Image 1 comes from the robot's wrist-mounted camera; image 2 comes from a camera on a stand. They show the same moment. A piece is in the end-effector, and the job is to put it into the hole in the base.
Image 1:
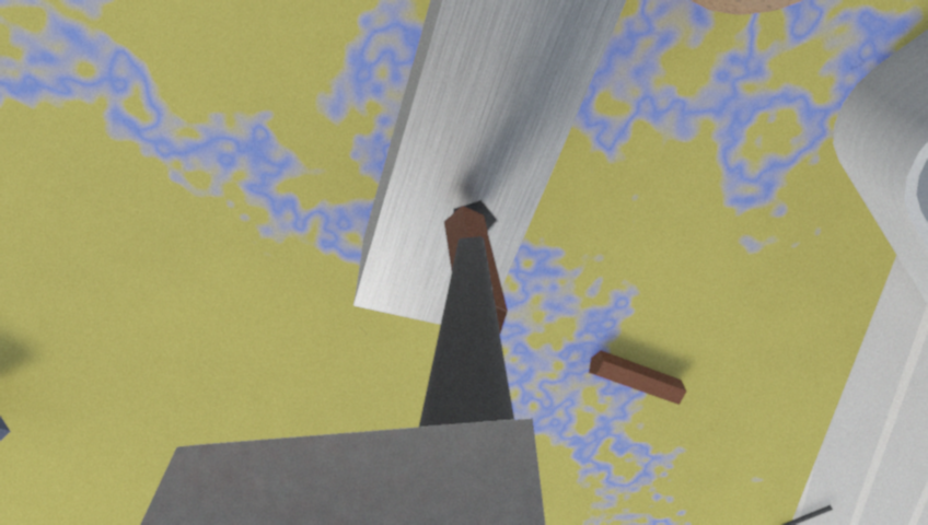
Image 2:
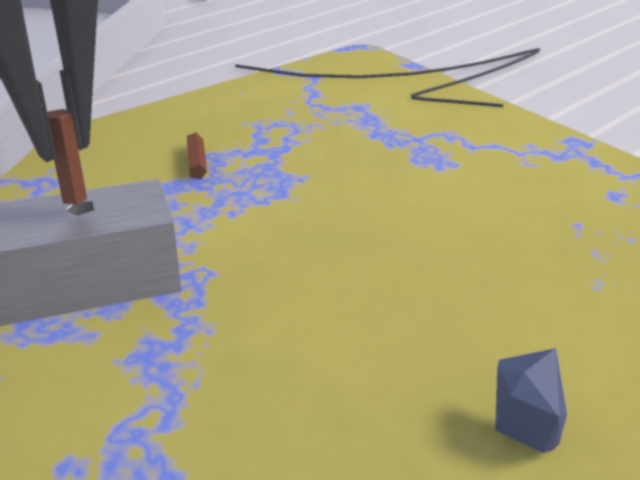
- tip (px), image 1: [464, 223]
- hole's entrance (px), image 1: [473, 221]
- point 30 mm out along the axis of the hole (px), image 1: [484, 307]
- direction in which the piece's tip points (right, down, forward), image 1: [-0.11, -0.56, 0.82]
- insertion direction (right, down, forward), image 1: [-0.06, -0.55, 0.83]
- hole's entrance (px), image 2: [81, 207]
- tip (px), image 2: [74, 199]
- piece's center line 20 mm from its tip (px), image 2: [63, 145]
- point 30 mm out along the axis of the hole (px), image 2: [66, 128]
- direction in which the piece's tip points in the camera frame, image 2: [0.01, 0.85, 0.52]
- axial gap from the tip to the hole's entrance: 5 mm
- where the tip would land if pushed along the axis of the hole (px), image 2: [77, 212]
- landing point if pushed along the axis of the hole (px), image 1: [462, 211]

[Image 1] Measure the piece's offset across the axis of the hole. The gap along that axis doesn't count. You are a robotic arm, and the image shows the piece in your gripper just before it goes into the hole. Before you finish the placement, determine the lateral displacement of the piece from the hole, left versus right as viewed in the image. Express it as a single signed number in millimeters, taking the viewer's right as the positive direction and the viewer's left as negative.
-2 mm

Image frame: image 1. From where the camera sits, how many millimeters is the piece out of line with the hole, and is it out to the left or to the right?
2 mm, to the left

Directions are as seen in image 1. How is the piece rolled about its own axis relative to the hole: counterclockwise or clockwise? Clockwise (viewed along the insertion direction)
counterclockwise

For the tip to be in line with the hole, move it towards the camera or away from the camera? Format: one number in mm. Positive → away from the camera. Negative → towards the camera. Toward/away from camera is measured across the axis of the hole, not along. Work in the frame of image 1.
3
